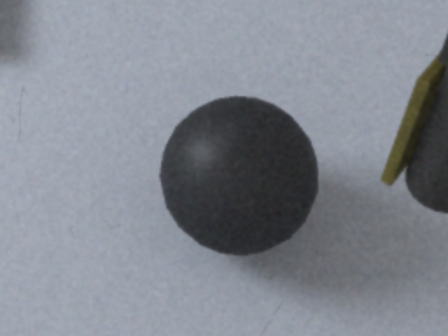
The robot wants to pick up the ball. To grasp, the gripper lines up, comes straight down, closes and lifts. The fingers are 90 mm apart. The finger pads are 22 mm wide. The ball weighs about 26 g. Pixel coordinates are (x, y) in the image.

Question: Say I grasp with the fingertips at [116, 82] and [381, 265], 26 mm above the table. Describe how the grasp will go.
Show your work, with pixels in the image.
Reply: Way in: clear.
The fingers overlap it by 17 mm from their tips.
Width at the pads: 41 mm
Once gripped, the pads press on it about 10° from head-on.
Weight: about 26 g
Center of mass: [238, 175], 1 mm horizontally from the middle of where it's gripped
The pads can hold that.
Answer: It's held firmly, and lifts cleanly.
